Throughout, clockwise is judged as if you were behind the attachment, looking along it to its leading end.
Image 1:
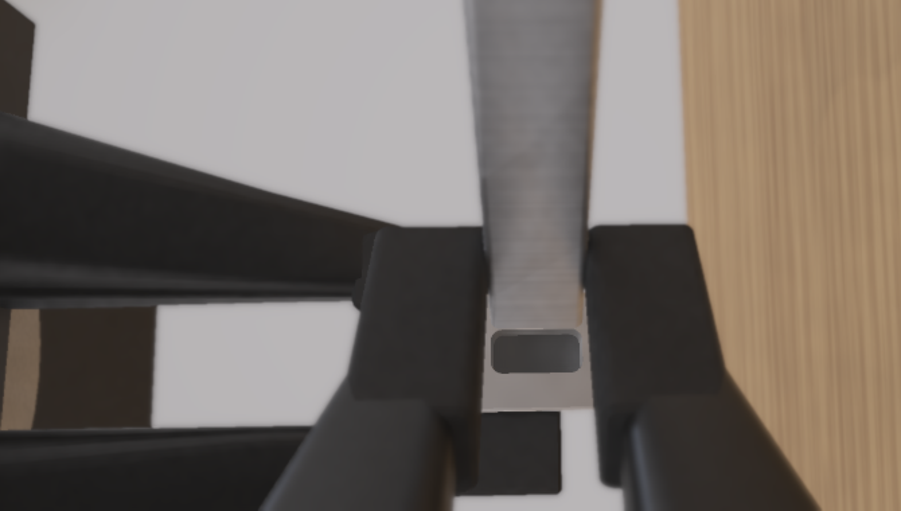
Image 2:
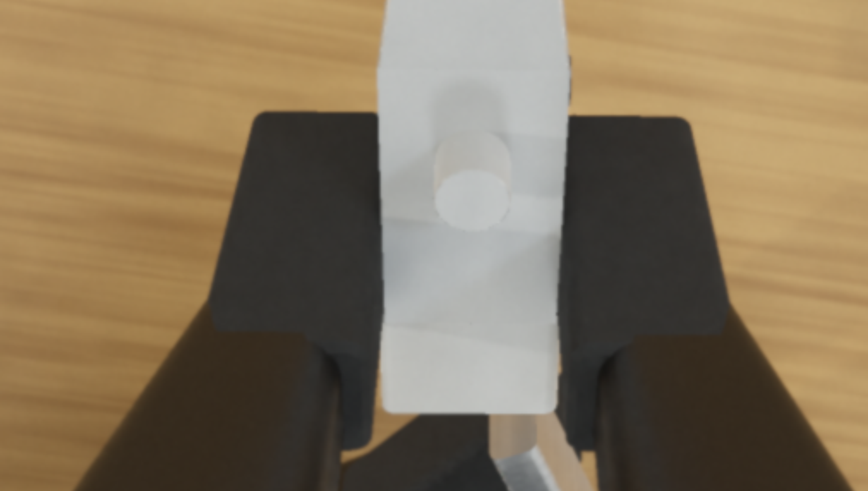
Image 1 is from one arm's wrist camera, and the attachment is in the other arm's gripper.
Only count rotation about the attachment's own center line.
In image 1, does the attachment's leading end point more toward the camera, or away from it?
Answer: toward
